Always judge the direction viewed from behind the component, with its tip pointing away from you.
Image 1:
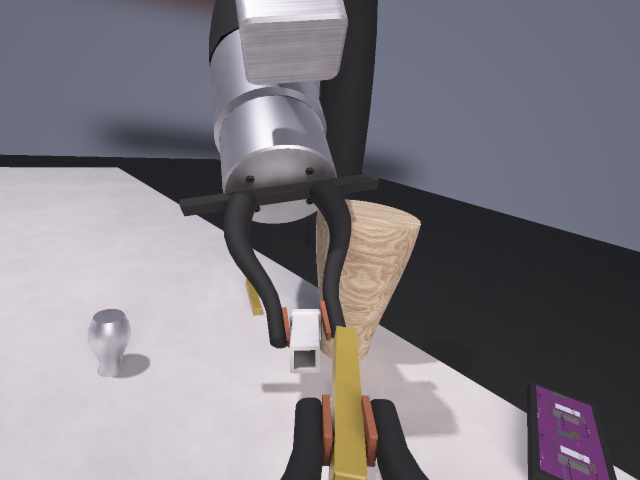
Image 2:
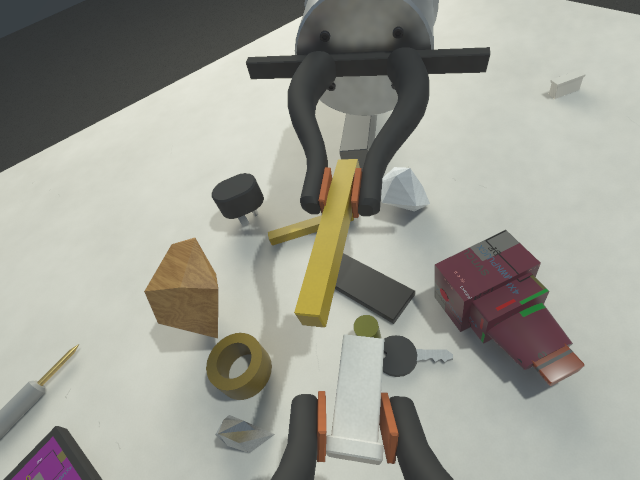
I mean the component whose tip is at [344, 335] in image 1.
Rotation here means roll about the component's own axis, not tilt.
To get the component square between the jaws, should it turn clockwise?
no
